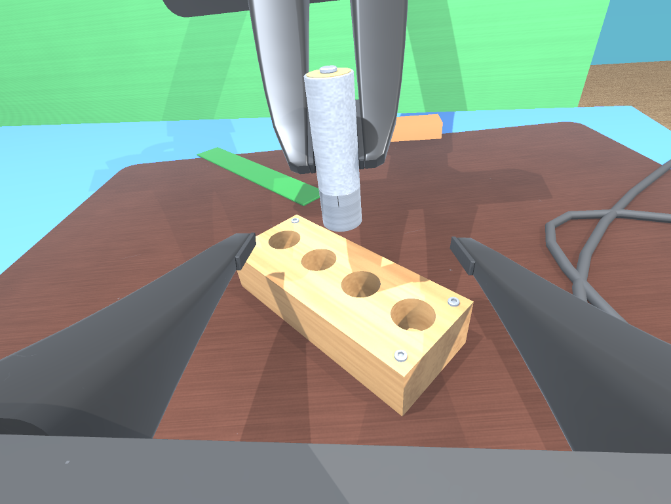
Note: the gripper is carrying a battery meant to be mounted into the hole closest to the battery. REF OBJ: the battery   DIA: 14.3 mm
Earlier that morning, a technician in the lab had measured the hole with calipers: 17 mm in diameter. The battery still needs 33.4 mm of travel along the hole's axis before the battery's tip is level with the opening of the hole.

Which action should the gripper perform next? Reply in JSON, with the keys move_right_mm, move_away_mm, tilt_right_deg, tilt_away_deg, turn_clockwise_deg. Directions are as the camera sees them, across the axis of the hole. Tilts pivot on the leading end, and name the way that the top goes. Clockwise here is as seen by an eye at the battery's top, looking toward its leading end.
{"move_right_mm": 5.2, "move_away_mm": 2.4, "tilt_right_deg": 0, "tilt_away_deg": 0, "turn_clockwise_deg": 0}
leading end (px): (342, 221)
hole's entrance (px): (360, 283)
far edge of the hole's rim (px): (359, 271)
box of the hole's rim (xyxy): [341, 271, 380, 297]
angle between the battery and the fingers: 57 degrees
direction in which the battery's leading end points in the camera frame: [0.09, 0.80, 0.60]
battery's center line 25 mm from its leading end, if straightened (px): (336, 156)
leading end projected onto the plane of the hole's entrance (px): (348, 288)
